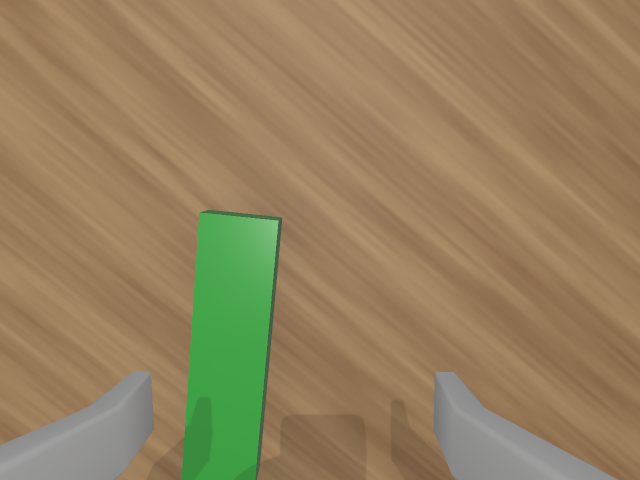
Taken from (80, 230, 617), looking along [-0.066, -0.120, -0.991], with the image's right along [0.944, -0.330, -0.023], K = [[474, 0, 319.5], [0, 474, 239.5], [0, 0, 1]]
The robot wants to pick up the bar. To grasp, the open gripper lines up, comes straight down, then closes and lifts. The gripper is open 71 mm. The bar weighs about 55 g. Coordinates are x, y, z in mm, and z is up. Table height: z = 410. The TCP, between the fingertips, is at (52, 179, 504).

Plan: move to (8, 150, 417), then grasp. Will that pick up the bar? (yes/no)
yes

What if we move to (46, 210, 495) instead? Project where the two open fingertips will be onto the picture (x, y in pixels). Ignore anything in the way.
(103, 288) and (370, 287)
